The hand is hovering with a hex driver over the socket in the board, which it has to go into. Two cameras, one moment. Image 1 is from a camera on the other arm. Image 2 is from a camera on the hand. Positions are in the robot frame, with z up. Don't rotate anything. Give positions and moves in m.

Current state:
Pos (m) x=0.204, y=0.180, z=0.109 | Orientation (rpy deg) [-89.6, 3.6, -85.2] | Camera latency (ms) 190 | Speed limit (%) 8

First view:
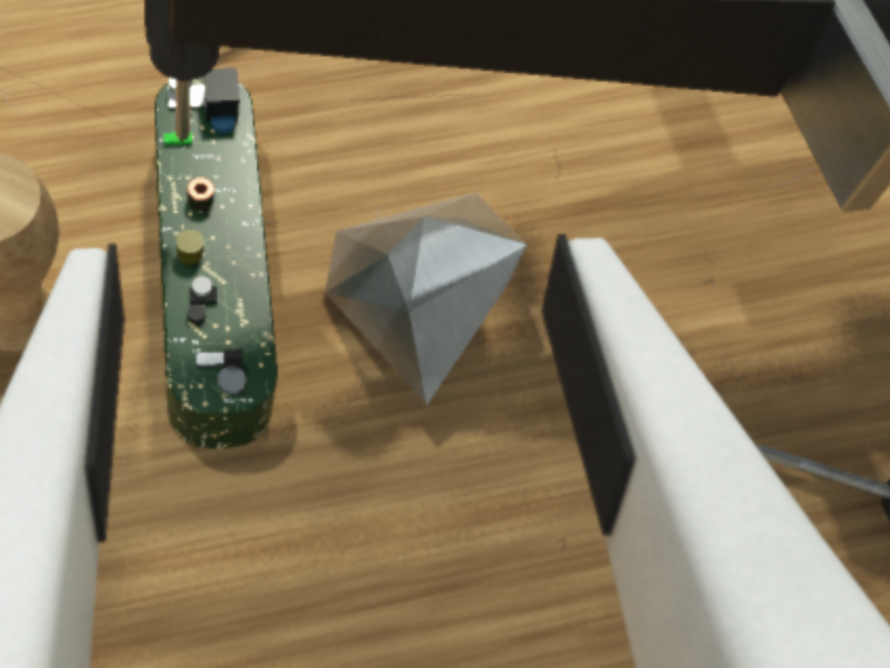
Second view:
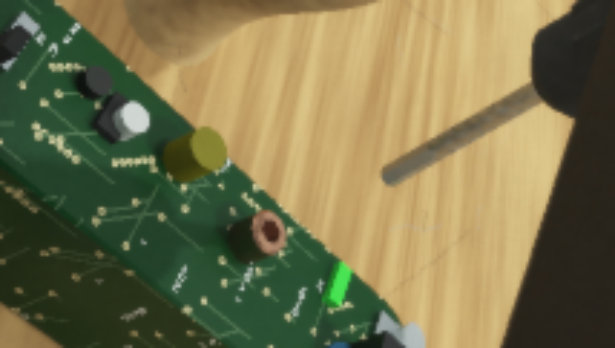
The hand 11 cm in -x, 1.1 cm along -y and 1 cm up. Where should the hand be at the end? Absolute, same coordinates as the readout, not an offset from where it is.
x=0.094, y=0.169, z=0.119
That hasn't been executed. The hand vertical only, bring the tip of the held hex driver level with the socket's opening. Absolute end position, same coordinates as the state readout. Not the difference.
x=0.204, y=0.180, z=0.090
